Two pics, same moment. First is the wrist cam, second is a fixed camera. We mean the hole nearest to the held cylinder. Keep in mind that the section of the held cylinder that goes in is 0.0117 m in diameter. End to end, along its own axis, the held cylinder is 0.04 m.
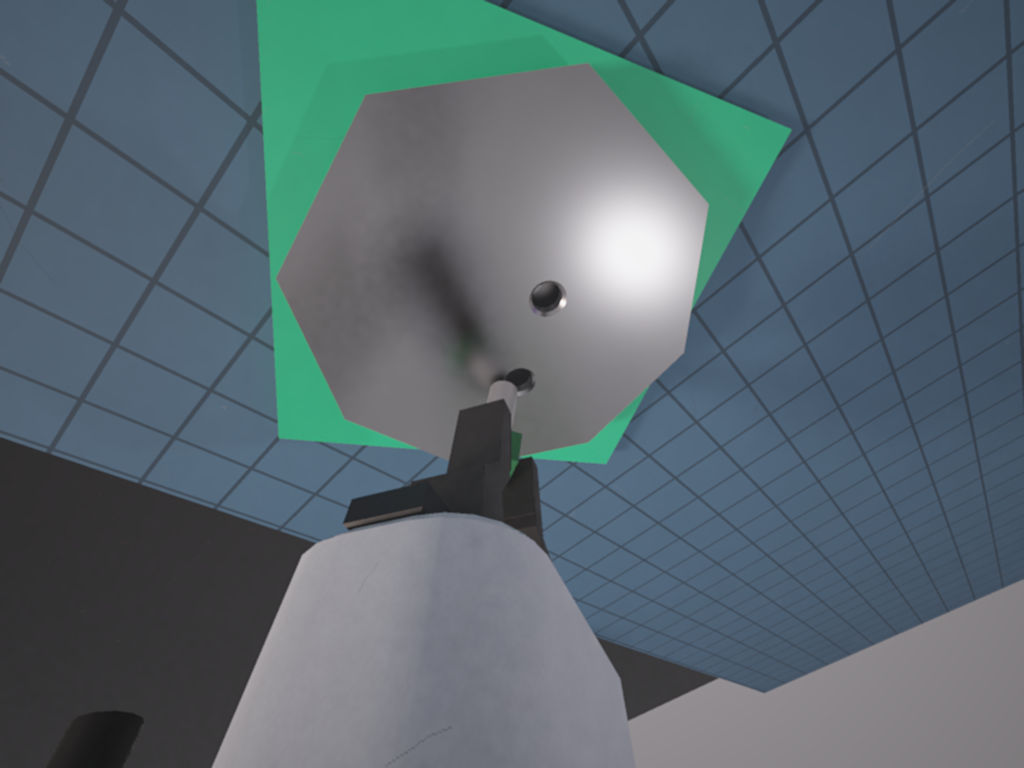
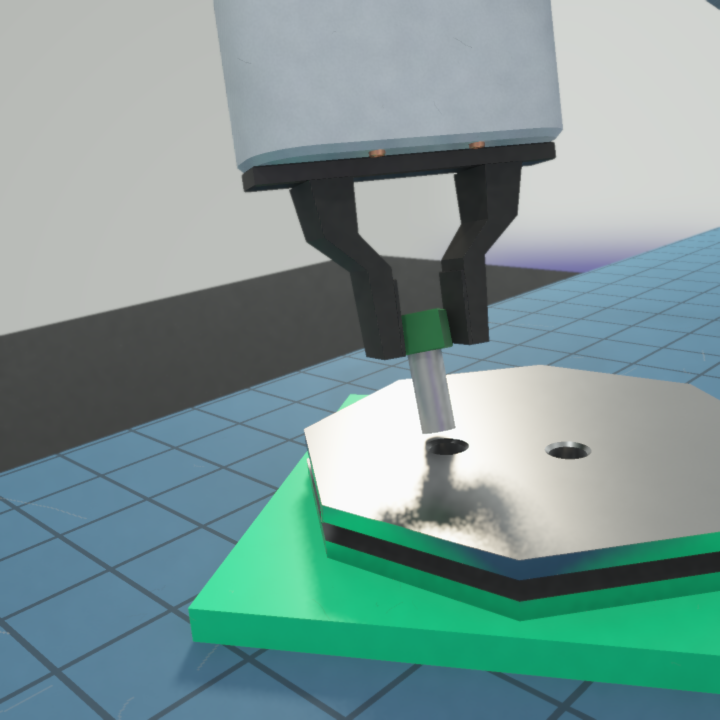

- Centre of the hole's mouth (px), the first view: (519, 382)
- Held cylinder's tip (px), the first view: (503, 391)
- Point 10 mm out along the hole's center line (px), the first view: (523, 396)
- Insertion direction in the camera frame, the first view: [-0.17, -0.57, 0.80]
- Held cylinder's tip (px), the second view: (438, 430)
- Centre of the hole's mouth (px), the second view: (447, 446)
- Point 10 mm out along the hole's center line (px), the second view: (446, 418)
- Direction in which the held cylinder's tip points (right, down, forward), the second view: [0.18, 0.98, -0.01]
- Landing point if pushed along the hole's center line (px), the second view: (439, 438)
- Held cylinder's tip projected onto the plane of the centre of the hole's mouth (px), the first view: (502, 387)
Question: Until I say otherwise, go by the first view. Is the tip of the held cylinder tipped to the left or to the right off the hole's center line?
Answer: Right
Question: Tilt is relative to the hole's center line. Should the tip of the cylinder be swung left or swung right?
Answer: It should be swung left.
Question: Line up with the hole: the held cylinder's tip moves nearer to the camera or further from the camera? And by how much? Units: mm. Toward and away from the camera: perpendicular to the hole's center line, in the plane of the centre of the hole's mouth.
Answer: 0.2 mm nearer
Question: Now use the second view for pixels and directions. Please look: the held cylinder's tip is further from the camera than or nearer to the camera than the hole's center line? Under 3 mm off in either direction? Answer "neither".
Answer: Further
